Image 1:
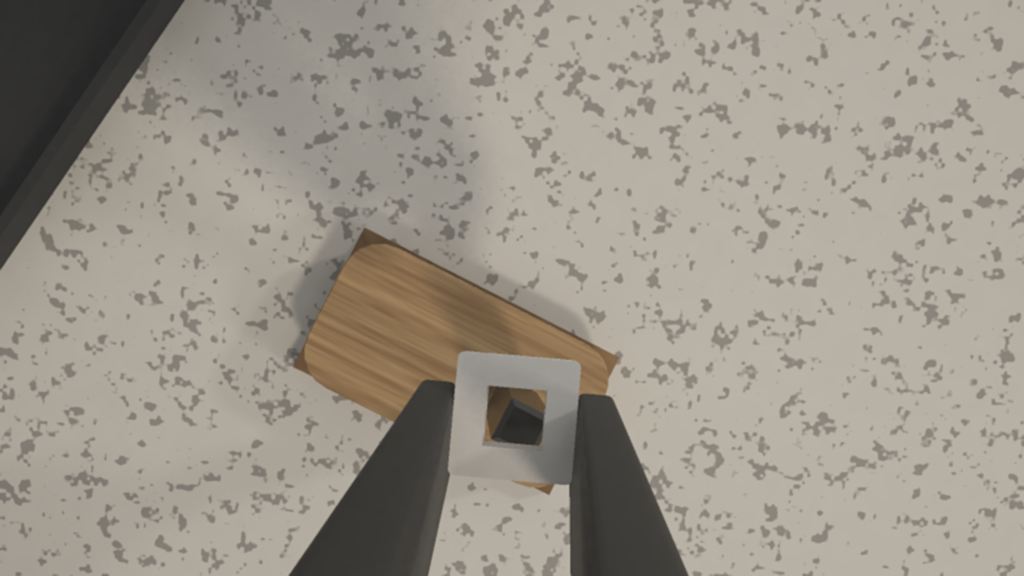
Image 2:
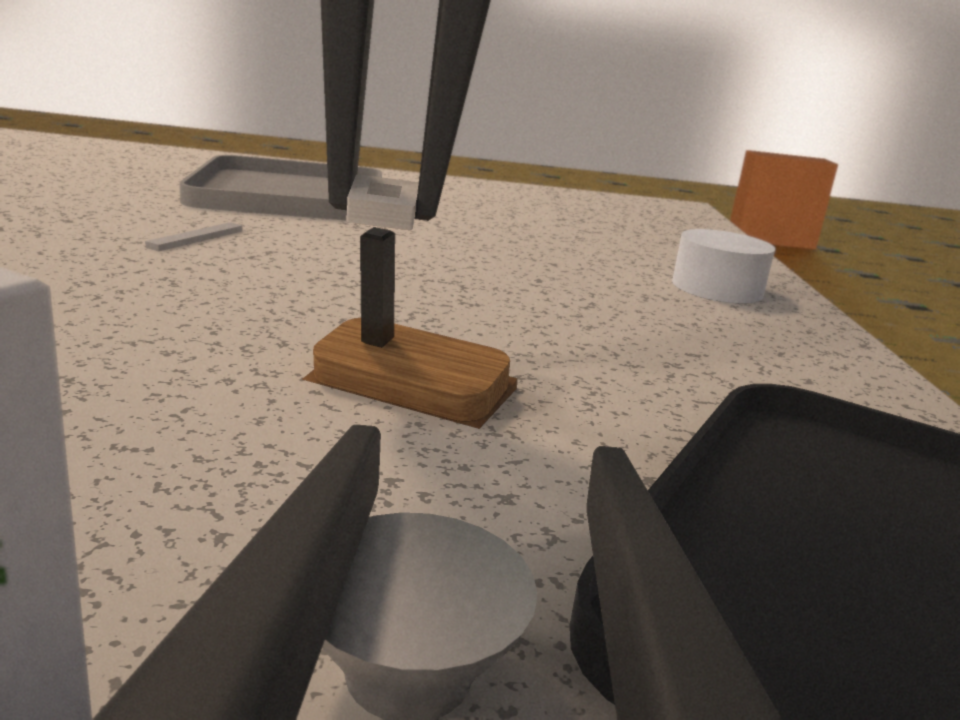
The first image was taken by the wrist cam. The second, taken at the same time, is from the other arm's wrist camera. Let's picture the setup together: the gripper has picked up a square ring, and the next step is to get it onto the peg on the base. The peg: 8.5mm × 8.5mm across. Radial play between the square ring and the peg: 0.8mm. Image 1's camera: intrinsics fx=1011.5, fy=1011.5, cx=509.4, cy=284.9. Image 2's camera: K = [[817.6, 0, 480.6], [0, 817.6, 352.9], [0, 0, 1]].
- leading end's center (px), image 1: x=515, y=414
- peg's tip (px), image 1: x=522, y=429
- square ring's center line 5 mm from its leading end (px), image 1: x=514, y=416
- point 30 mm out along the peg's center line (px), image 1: x=534, y=460
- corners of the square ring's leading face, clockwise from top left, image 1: x=461, y=350, x=578, y=360, x=569, y=479, x=451, y=468
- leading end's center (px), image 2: x=382, y=213
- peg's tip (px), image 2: x=377, y=231
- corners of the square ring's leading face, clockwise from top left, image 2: x=355, y=197, x=417, y=205, x=412, y=231, x=345, y=222
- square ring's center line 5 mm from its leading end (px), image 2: x=384, y=199
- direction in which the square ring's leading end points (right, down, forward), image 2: [-0.14, 0.84, 0.53]
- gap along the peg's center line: 7.4 mm
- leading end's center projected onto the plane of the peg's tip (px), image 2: x=382, y=235
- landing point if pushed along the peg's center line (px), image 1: x=512, y=408
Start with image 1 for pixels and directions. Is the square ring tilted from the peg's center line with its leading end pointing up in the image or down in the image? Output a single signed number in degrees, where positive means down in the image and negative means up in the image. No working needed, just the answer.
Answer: 4.1
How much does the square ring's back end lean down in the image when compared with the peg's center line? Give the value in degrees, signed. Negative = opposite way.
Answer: -4.1
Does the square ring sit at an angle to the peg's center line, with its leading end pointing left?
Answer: no
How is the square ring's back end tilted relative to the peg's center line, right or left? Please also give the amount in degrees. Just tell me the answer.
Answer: left, 4.0 degrees
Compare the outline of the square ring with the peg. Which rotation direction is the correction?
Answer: Clockwise
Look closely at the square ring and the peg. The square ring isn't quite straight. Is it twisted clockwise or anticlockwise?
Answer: anticlockwise
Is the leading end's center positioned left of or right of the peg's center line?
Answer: left
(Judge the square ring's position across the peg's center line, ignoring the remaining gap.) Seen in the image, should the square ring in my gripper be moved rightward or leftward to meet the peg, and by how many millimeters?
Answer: Rightward, 1.7 mm
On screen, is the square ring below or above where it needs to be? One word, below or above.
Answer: above
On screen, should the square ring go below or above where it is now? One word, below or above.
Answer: below
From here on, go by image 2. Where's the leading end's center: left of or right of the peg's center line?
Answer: right
